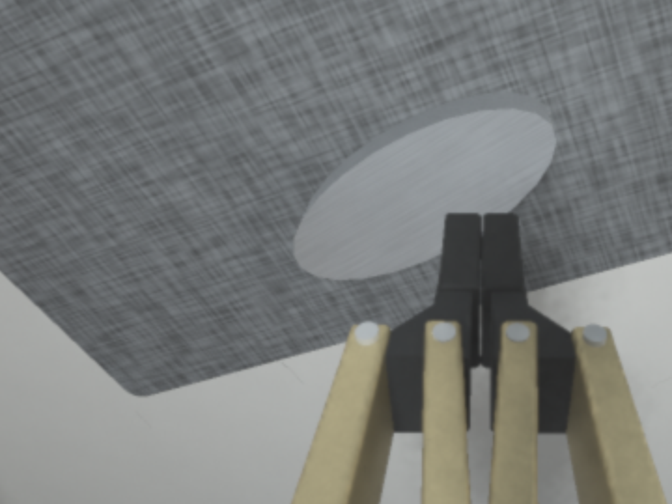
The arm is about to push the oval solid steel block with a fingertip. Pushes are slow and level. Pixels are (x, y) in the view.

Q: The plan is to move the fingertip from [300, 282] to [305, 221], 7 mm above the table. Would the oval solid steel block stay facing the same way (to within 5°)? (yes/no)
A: no
